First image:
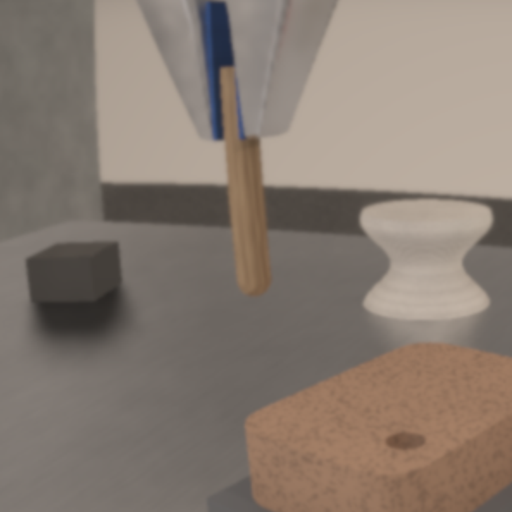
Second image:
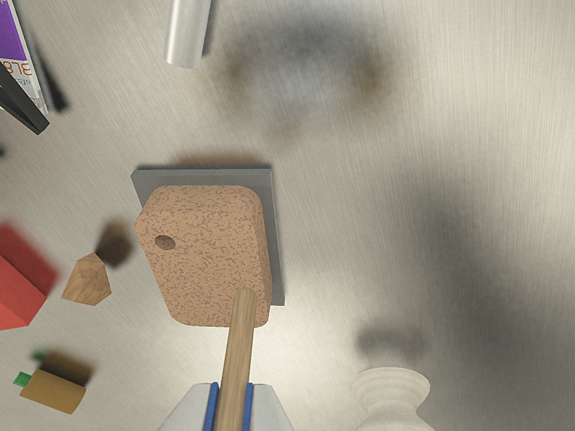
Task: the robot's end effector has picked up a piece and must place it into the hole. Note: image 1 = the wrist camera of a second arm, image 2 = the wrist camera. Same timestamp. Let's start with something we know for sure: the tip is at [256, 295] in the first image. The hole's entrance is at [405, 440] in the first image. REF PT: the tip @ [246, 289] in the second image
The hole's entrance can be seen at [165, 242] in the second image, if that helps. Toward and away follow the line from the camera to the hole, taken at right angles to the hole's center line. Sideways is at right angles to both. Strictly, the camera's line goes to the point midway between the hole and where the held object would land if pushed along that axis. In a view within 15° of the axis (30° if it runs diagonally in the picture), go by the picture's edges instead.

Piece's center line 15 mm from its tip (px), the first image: [248, 217]
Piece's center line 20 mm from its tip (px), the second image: [238, 350]
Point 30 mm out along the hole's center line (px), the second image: [131, 312]
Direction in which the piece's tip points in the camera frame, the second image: [0.02, -0.63, 0.77]
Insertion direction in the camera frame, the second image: [0.09, -0.63, 0.77]
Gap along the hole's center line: 23 mm
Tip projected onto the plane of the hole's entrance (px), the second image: [257, 237]
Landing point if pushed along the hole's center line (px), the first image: [264, 405]

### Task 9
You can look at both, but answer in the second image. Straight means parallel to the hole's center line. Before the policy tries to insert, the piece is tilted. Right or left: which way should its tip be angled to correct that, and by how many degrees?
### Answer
Right, 4 degrees

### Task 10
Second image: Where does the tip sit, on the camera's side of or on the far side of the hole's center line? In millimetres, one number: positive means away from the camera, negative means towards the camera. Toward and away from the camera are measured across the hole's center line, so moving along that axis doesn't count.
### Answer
-17

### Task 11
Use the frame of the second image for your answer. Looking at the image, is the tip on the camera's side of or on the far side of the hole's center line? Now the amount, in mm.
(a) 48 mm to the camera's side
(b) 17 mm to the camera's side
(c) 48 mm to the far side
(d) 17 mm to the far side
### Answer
b
